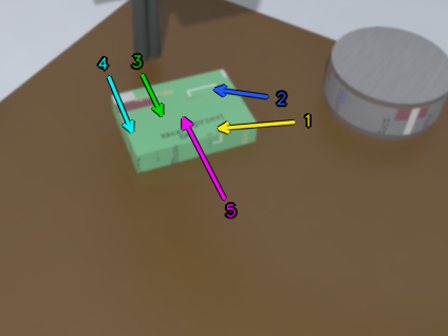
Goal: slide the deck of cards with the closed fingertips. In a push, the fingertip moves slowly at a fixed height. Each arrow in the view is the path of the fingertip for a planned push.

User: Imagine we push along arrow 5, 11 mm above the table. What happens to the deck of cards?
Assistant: It slides along with almost no turn.
